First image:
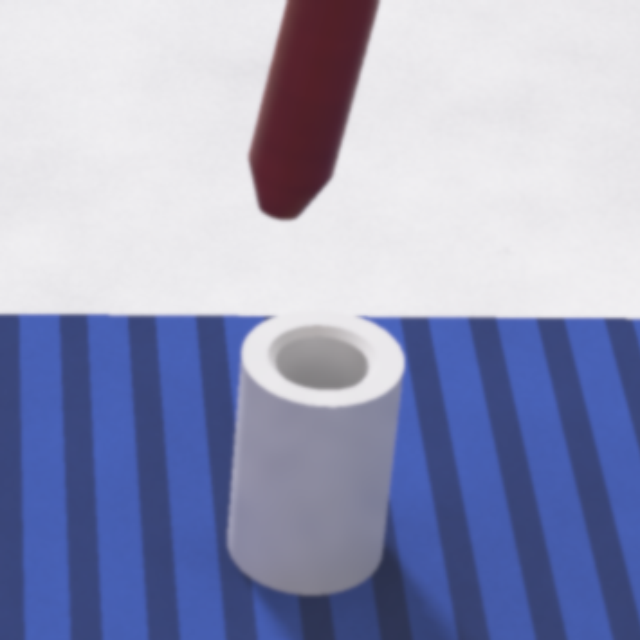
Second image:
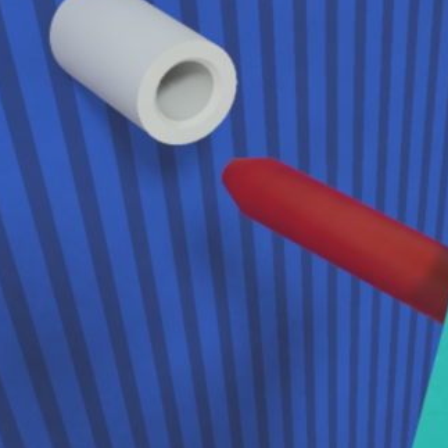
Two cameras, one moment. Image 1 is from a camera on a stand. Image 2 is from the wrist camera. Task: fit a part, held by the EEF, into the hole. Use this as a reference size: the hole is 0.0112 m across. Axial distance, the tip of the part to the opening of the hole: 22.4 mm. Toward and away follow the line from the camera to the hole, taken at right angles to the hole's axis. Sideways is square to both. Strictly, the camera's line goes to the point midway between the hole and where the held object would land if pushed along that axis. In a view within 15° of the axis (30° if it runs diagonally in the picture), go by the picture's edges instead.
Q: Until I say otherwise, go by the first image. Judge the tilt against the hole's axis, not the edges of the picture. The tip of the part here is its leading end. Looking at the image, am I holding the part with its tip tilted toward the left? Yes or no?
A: Yes

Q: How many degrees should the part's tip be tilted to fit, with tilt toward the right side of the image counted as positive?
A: 8°

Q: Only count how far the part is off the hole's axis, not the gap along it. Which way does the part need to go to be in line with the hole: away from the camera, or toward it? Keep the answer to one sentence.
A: It needs to go away from the camera.

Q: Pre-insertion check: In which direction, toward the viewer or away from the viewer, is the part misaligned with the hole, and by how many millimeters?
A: Toward the viewer, 2.7 mm

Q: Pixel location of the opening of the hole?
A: (322, 357)

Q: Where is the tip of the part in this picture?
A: (279, 208)

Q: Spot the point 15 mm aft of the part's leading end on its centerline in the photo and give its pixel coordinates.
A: (308, 96)

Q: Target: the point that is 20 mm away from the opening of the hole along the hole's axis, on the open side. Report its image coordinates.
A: (336, 217)

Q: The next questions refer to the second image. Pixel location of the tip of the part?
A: (234, 173)

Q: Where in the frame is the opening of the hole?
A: (189, 93)

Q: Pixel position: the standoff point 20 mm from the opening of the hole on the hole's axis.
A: (260, 142)

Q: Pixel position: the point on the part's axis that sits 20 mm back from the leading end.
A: (331, 224)

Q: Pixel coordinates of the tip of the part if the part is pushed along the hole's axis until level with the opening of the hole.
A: (154, 115)

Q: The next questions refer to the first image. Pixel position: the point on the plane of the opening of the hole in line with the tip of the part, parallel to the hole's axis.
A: (266, 365)

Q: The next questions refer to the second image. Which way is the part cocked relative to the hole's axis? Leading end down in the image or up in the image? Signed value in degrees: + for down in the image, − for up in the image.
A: 6

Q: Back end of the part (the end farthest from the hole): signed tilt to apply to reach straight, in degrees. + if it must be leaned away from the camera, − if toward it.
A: -5°

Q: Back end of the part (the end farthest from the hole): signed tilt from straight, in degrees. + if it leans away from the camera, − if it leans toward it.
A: 5°
